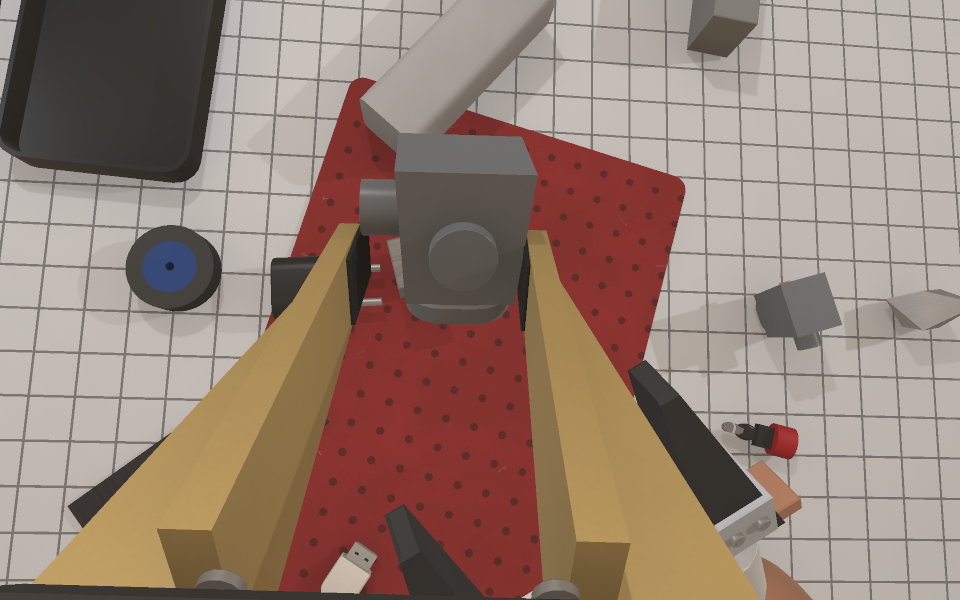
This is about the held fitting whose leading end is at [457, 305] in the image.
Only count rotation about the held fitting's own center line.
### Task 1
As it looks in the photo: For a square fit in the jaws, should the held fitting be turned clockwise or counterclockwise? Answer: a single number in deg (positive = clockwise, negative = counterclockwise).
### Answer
+4
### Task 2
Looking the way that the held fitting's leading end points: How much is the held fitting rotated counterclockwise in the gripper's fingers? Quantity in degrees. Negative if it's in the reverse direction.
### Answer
+4
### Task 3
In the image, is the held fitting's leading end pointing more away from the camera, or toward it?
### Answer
Away
